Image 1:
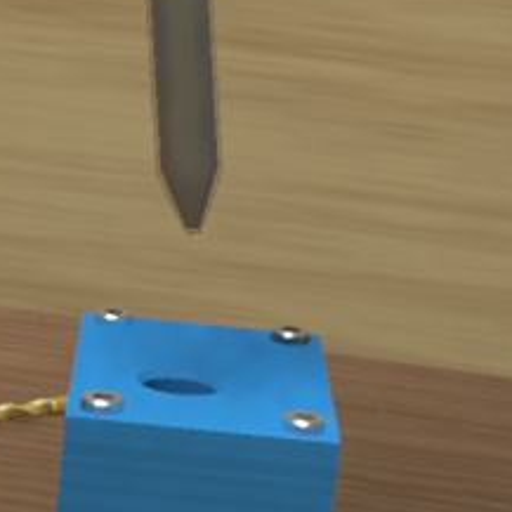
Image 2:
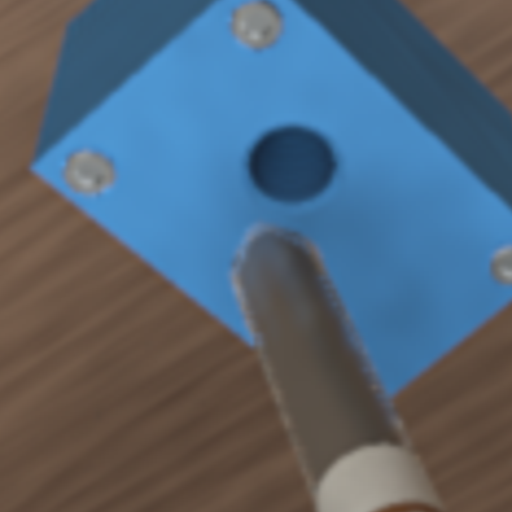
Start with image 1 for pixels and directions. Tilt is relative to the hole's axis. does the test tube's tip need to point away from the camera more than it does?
yes

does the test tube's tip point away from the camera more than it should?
no

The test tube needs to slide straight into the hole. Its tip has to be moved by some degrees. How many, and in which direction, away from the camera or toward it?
6.6 degrees, away from the camera.

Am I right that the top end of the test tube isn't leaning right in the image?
Yes

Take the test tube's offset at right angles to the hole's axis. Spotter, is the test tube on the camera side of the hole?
Yes

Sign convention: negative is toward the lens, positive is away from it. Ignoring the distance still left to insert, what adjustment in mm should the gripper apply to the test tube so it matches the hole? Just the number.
7

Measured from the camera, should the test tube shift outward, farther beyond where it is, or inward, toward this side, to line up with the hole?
Outward
